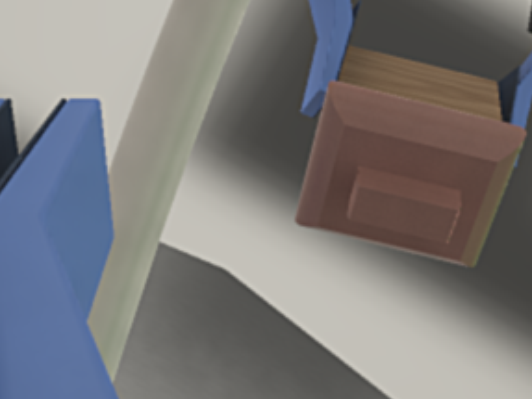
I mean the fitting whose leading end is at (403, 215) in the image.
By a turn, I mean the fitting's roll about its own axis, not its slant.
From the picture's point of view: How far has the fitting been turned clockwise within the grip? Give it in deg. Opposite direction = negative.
-11
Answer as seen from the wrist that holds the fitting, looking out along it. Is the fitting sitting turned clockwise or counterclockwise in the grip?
clockwise
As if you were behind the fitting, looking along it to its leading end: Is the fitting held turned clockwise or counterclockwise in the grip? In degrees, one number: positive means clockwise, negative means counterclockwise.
11
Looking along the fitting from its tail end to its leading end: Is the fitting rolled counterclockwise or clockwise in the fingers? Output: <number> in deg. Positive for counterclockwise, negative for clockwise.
-11
